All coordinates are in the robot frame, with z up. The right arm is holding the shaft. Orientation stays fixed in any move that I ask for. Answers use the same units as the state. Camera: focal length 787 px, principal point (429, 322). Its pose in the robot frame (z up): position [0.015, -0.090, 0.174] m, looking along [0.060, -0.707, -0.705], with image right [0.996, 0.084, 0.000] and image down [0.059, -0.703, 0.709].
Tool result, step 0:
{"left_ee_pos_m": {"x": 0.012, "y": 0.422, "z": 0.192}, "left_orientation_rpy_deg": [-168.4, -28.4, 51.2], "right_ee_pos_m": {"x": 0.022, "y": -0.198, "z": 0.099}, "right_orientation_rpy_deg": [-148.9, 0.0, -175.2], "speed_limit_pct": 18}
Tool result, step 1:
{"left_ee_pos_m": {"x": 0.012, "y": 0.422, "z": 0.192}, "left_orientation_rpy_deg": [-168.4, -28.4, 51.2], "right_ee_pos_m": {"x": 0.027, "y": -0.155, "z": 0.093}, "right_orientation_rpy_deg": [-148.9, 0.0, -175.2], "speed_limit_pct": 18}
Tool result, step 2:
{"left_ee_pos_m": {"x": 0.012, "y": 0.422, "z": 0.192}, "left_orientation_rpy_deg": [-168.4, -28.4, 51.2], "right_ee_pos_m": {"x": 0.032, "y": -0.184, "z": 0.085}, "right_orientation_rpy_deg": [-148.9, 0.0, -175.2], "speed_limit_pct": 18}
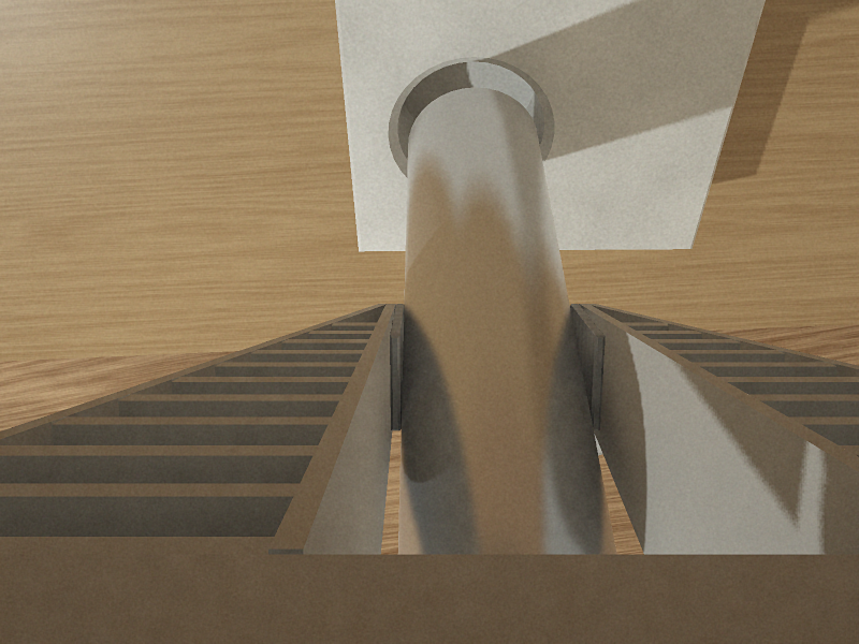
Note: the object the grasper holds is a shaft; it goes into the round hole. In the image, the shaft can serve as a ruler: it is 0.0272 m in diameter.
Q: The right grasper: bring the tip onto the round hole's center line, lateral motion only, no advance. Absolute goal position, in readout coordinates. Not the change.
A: {"x": 0.032, "y": -0.186, "z": 0.085}
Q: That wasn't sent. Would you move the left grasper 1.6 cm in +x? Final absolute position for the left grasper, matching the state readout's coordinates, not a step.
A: {"x": 0.028, "y": 0.422, "z": 0.192}
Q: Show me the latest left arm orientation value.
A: [-168.4, -28.4, 51.2]
